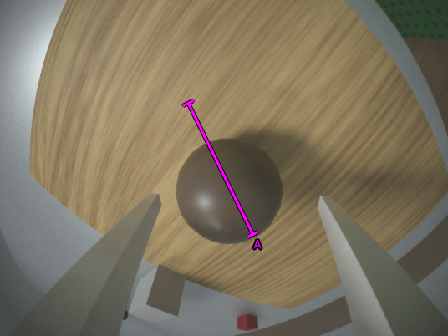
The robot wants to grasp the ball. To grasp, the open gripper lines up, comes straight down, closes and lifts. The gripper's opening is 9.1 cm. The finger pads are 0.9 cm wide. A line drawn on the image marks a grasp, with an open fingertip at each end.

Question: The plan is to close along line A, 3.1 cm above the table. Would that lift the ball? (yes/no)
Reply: yes
